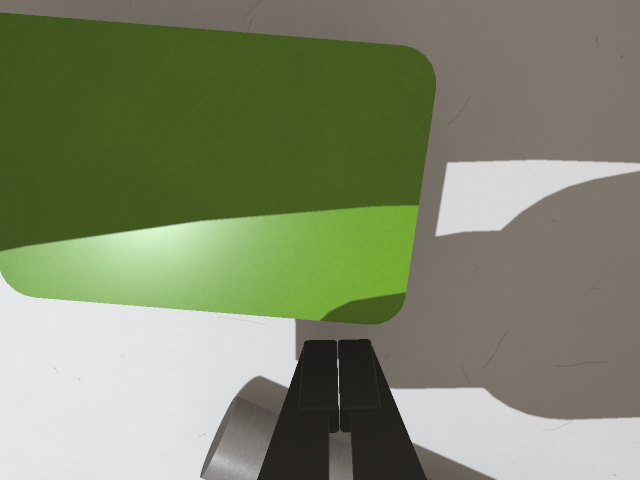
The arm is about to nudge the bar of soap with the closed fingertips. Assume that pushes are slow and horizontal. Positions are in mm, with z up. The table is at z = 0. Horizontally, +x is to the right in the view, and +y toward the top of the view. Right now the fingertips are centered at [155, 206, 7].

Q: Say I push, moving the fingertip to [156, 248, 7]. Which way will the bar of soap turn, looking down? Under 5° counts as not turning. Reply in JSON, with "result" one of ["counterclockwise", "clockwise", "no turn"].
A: {"result": "counterclockwise"}

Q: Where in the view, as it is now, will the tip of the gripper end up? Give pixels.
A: [345, 200]

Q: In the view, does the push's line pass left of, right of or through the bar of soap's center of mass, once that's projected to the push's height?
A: Right of it

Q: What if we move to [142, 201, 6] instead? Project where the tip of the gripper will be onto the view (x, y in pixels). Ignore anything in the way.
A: [290, 366]

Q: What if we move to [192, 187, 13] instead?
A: [475, 427]

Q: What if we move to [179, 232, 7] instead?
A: [435, 263]
